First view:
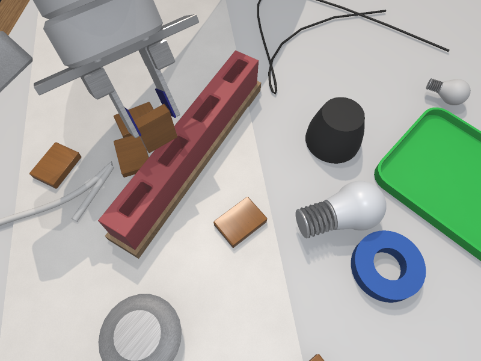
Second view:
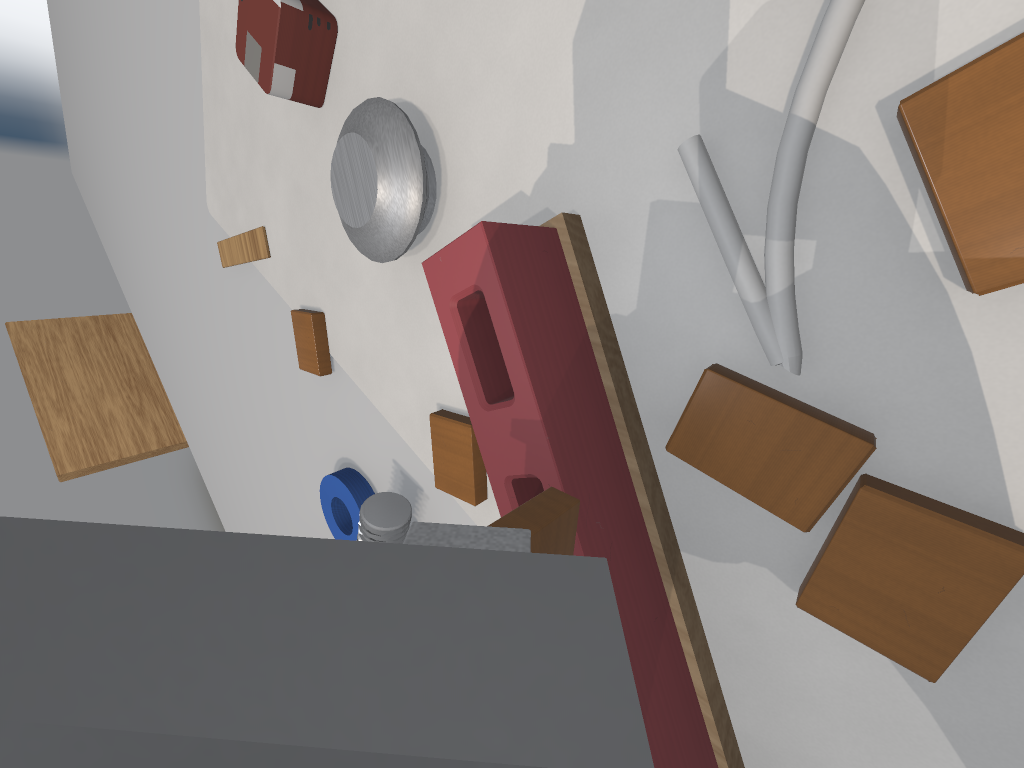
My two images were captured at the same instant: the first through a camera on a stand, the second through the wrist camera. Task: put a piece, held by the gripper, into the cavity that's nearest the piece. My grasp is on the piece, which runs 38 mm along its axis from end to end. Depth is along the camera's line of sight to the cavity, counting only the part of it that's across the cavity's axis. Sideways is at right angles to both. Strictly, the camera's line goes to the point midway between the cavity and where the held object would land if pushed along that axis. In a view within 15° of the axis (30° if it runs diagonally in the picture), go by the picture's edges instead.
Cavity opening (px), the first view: (172, 149)
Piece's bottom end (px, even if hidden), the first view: (161, 142)
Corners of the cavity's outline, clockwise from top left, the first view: (177, 134), (188, 139), (167, 166), (156, 160)
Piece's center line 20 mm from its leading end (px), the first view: (156, 128)
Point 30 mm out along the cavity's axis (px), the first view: (167, 129)
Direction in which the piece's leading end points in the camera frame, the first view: [0.02, 0.42, 0.91]
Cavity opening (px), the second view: (537, 532)
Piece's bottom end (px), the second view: (561, 540)
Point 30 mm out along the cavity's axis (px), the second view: (454, 599)
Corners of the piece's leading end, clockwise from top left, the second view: (554, 487), (580, 499), (568, 591), (544, 576)
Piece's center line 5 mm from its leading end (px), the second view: (549, 550)
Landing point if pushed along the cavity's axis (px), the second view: (569, 533)
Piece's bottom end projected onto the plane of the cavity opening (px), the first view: (161, 144)
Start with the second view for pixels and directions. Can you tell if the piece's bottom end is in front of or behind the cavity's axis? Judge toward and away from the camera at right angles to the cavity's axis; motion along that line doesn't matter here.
In front
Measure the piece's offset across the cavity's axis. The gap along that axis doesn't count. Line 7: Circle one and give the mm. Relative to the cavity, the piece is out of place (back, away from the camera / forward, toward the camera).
Forward, toward the camera, 10 mm
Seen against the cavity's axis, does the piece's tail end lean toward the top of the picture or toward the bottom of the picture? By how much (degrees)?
Up, 2 degrees
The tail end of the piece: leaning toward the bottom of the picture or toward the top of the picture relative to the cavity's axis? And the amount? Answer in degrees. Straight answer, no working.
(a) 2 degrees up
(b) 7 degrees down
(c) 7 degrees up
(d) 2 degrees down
a
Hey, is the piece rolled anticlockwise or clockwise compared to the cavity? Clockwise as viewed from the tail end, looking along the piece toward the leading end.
Clockwise
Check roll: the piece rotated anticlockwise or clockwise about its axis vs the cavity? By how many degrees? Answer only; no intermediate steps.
Clockwise, 25 degrees
